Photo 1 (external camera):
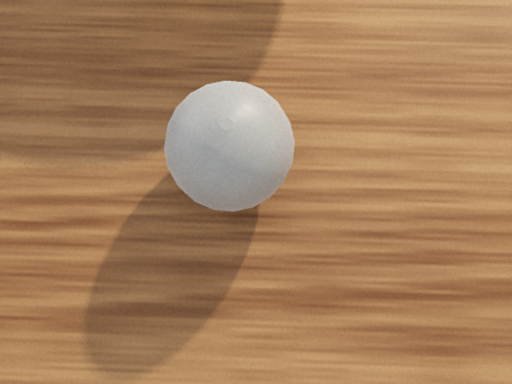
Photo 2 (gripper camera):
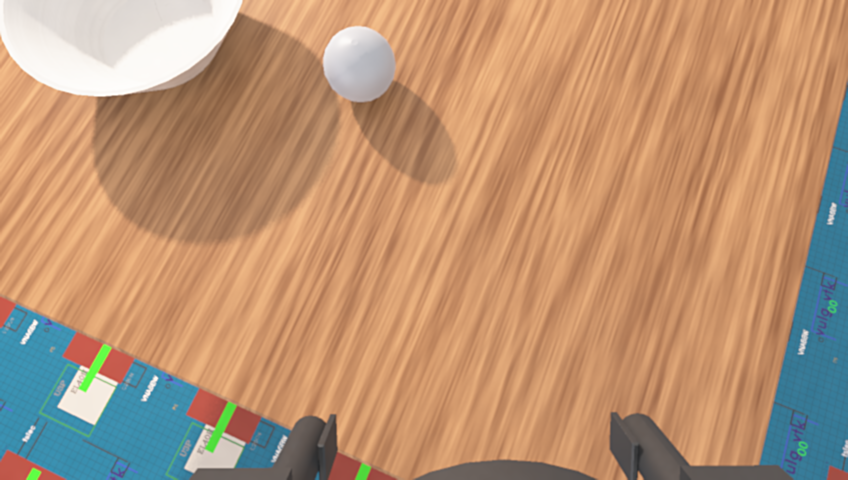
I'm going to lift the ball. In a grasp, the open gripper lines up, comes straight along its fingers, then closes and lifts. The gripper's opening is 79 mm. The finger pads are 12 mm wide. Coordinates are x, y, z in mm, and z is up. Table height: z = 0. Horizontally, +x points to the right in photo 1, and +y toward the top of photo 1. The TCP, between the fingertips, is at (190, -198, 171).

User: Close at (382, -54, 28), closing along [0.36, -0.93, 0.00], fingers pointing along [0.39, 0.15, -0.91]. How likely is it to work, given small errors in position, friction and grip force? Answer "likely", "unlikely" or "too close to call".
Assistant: likely
